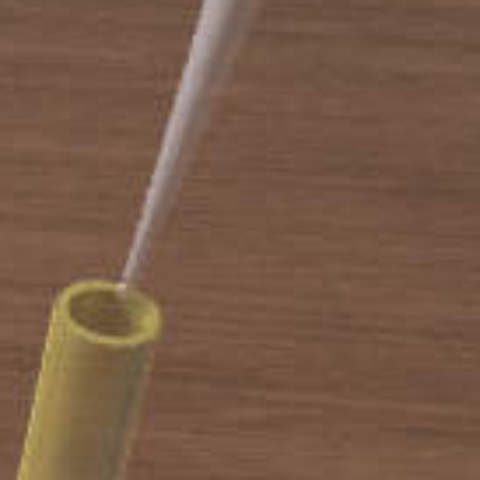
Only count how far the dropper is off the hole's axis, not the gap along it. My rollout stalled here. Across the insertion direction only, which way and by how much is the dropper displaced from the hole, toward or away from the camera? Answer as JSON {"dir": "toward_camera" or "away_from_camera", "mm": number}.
{"dir": "away_from_camera", "mm": 4.0}

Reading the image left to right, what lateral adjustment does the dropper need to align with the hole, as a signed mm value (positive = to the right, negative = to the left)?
-1.6 mm

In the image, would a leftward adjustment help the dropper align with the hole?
Yes

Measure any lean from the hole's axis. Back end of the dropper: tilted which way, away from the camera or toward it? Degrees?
Away from the camera, 11.4°

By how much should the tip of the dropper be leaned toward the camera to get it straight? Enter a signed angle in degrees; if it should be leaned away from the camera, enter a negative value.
-11.4°

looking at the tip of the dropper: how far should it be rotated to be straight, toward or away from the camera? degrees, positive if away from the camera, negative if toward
+11.4°

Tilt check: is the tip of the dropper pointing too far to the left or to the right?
left
